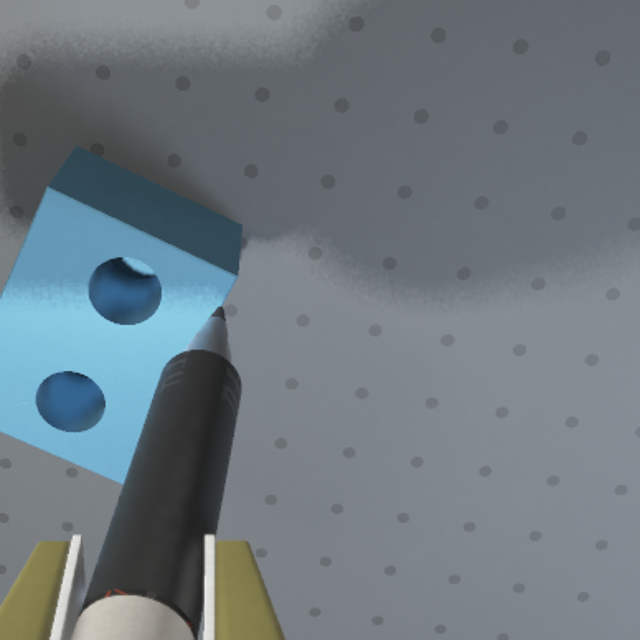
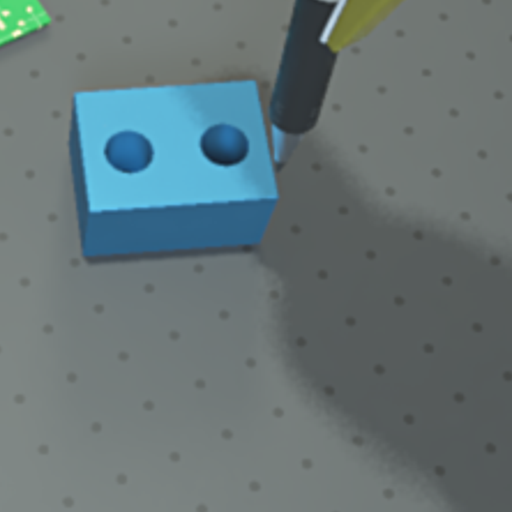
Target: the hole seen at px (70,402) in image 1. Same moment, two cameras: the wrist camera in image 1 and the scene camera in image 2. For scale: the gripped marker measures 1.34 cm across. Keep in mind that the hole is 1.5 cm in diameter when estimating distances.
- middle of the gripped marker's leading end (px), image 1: (220, 309)
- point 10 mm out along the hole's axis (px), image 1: (60, 427)
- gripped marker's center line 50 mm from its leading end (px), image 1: (180, 463)
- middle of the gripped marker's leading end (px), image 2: (278, 170)
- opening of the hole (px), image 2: (129, 151)
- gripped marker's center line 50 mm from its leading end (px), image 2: (306, 65)
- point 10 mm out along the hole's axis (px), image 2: (132, 134)
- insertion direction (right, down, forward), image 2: [0.00, 0.43, 0.90]
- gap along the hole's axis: 13 mm
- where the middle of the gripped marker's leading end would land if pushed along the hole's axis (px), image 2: (269, 191)
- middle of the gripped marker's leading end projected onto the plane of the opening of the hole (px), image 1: (223, 282)
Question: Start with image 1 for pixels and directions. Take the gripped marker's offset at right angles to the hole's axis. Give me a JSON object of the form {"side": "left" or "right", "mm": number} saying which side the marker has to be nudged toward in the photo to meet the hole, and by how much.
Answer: {"side": "left", "mm": 24}
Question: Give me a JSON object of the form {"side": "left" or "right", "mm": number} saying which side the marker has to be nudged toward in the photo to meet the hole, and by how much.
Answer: {"side": "left", "mm": 24}
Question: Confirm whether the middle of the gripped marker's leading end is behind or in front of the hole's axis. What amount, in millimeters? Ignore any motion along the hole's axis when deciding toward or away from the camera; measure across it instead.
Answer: in front, 36 mm
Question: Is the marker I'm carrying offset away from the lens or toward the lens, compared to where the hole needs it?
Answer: It's offset toward the lens.
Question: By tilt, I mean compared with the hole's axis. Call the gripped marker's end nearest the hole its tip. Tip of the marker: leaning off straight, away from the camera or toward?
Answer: Toward
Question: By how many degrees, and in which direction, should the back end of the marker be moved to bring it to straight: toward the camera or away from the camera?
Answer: 2°, toward the camera
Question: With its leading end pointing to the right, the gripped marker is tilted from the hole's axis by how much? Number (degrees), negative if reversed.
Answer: 3
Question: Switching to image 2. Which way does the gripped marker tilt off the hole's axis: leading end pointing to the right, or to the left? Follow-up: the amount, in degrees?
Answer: right, 3°
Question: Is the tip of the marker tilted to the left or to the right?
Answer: The tip is tilted to the right.
